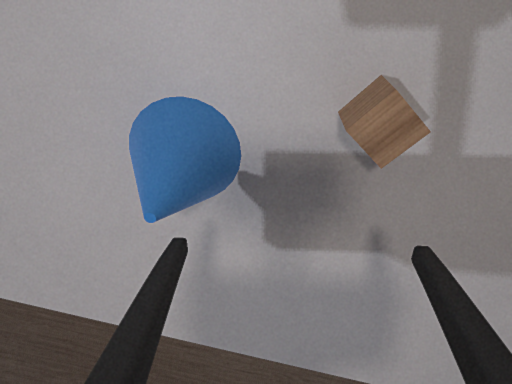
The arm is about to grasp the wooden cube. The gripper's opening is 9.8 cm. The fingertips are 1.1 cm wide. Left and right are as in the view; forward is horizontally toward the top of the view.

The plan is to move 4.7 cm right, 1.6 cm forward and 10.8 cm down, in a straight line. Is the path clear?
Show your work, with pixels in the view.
Path of the gripper's tip: (298, 249) to (364, 128)
Height above the table: 8.4 cm to -2.4 cm
After 9.4 cm, a finger hits the table at (439, 142).
Answer: No.

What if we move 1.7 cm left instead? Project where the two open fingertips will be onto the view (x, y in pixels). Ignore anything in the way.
(149, 244) and (372, 251)

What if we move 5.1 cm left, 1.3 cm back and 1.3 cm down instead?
(95, 244) and (292, 251)

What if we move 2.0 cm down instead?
(196, 219) and (399, 226)

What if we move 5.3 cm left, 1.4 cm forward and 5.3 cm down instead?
(111, 161) and (287, 165)

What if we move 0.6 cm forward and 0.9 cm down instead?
(190, 222) and (408, 229)

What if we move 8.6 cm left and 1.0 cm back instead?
(7, 255) and (215, 263)

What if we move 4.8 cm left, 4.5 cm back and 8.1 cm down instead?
(150, 220) and (291, 225)
